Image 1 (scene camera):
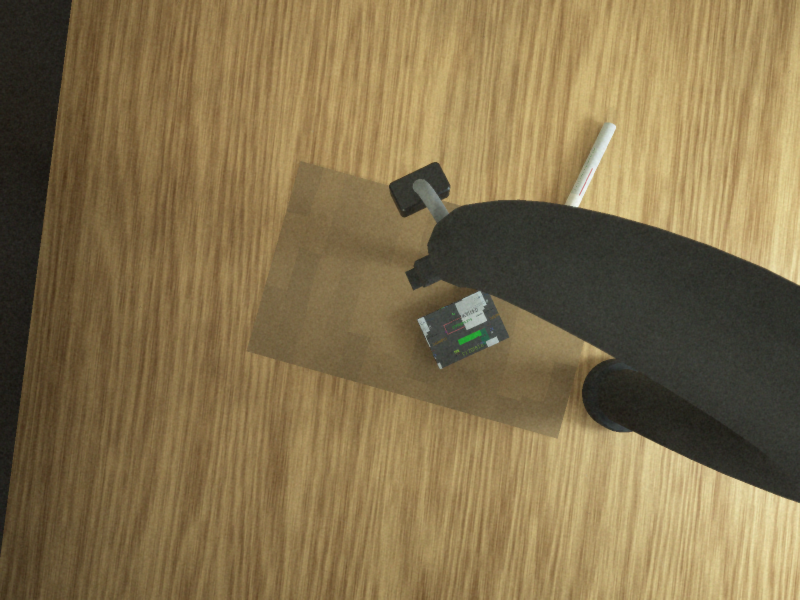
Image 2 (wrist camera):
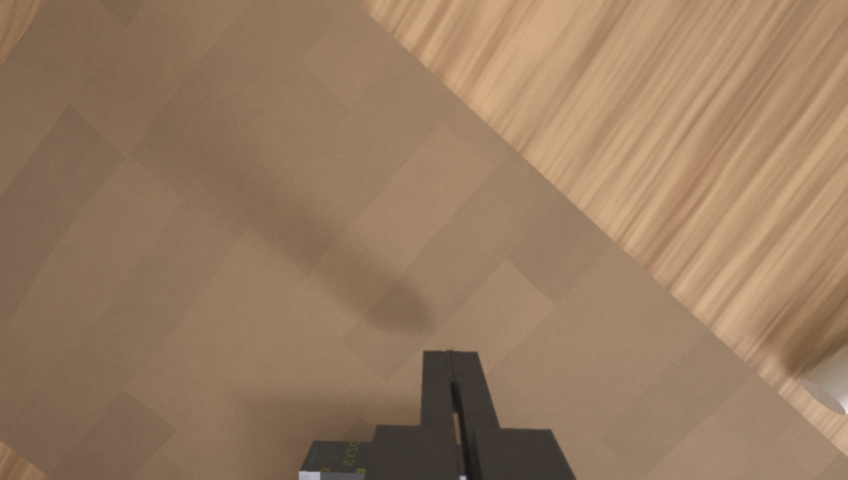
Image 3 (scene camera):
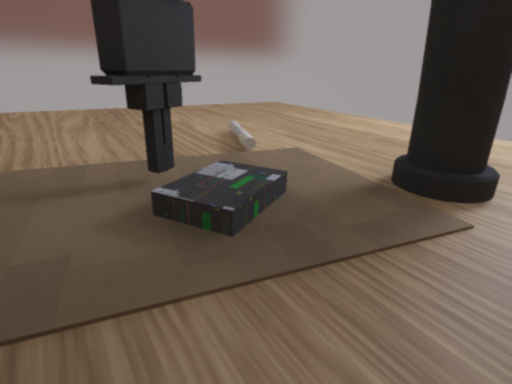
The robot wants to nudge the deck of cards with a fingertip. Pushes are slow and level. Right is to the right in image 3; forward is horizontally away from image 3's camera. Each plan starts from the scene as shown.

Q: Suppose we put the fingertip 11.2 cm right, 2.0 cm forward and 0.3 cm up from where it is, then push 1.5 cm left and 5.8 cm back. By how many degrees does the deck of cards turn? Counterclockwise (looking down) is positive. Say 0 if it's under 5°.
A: -19

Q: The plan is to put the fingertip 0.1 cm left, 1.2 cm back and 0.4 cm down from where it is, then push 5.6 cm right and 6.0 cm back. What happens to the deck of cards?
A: It slides, and turns counterclockwise by about 30° (seen from above).

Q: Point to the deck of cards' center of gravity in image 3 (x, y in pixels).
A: (226, 191)

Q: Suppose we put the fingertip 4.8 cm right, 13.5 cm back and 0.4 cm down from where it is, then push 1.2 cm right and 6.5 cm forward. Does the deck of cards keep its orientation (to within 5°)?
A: Yes

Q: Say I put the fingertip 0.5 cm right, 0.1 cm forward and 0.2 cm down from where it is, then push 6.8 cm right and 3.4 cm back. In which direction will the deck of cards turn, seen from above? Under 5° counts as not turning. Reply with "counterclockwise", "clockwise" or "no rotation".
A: clockwise

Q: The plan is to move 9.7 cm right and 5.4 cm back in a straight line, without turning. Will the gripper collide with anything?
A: Yes
